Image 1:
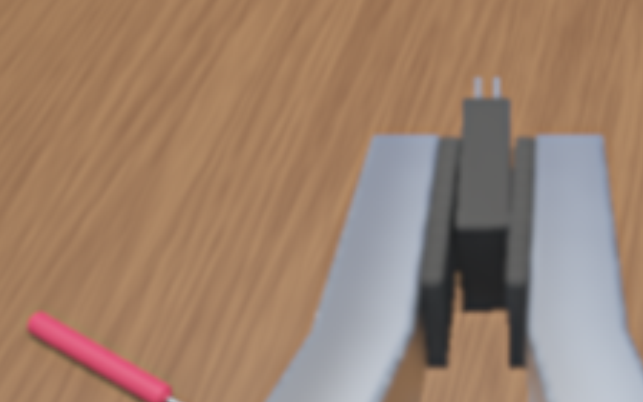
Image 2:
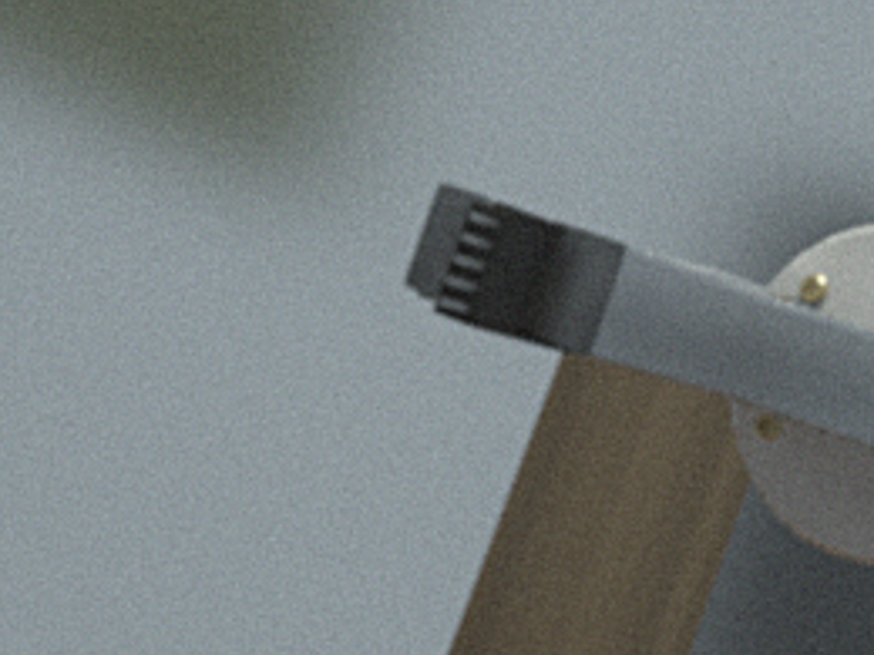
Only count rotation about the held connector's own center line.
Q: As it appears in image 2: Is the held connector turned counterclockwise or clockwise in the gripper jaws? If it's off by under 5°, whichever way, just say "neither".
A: neither
